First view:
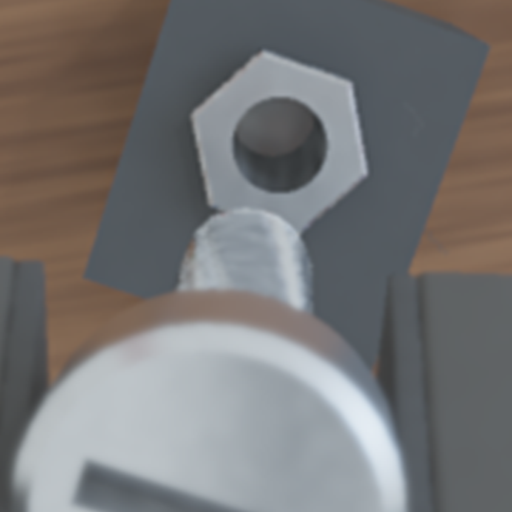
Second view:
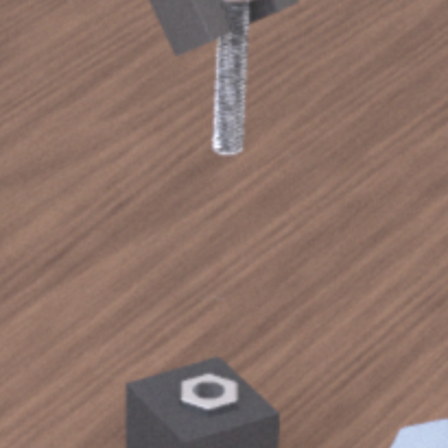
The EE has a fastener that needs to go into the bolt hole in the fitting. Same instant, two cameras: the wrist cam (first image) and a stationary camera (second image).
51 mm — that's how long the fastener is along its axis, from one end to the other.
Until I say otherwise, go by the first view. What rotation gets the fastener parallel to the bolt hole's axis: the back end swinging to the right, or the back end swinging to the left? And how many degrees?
Right, 2°

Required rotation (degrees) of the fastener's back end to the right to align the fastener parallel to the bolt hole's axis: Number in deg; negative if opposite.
2

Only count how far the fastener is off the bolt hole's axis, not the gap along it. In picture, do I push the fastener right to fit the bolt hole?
Yes

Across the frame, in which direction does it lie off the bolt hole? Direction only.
left

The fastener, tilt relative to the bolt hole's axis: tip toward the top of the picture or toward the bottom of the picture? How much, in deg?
Up, 1°

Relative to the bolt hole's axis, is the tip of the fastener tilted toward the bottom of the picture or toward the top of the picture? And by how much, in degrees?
Up, 1°

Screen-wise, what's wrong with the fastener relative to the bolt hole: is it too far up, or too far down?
It's too far up on the screen.
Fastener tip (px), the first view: (247, 270)
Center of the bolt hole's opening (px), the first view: (280, 145)
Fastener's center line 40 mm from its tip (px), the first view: (219, 445)
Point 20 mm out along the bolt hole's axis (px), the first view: (286, 172)
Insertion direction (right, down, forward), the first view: [-0.02, -0.30, 0.95]
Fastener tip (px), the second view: (227, 149)
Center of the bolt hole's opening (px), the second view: (208, 390)
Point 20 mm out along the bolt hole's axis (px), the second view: (210, 329)
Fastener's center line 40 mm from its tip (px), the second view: (234, 3)
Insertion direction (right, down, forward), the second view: [0.03, 0.80, 0.60]
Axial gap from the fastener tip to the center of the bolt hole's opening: 73.8 mm
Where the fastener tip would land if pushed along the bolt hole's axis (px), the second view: (220, 385)
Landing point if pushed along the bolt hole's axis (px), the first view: (238, 135)

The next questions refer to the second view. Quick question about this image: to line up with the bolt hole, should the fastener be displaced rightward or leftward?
It should be displaced leftward.

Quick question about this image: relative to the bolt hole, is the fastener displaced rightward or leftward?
It's displaced rightward.
